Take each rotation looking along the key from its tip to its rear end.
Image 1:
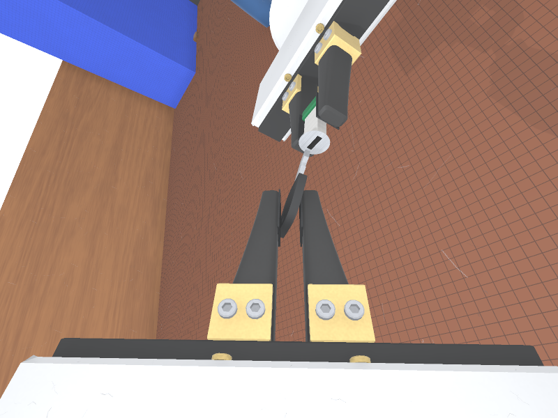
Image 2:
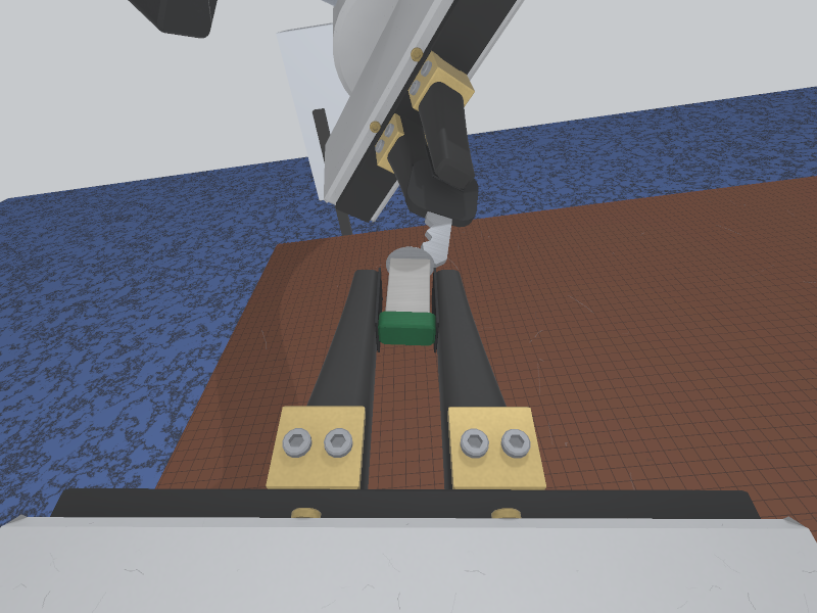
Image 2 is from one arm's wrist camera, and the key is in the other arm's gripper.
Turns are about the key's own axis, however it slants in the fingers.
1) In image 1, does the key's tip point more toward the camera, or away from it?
Away
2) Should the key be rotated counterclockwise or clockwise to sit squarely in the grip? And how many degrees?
Clockwise, 16°
